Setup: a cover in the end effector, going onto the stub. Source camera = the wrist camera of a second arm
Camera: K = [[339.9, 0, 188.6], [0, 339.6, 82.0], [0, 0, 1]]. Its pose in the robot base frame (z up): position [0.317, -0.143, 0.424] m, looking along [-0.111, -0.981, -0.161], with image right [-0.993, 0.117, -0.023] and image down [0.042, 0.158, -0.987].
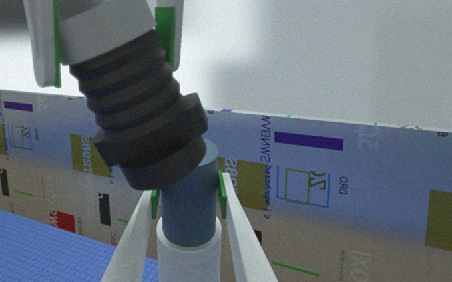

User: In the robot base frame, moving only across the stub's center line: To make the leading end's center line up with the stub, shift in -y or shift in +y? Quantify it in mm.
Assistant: 21.7 mm -y
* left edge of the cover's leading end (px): [128, 177]
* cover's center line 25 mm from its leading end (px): [136, 98]
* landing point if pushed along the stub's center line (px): [168, 184]
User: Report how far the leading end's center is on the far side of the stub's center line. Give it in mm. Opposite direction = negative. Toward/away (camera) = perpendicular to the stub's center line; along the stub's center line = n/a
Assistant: -22.8
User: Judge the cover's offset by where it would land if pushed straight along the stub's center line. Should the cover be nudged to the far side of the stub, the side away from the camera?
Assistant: Yes
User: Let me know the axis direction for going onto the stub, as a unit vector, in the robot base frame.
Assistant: [0.00, -0.18, -0.98]
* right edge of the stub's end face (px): [218, 149]
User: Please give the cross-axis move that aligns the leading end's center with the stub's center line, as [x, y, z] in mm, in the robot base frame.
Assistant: [-10.0, -21.7, 4.0]
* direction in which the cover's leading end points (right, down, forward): [0.38, 0.88, 0.28]
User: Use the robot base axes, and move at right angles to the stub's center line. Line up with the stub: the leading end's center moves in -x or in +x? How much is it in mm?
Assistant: 10.0 mm -x
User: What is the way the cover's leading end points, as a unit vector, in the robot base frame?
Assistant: [-0.37, -0.09, -0.93]
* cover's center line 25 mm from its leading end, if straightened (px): [165, 94]
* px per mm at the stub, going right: 2.4
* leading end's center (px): [167, 162]
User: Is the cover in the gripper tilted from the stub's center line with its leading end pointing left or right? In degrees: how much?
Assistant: 22° right
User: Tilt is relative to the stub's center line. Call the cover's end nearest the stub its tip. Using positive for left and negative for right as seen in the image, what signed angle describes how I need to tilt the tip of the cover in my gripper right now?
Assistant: 22°
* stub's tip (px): [188, 150]
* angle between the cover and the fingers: 24°
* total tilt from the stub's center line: 22°
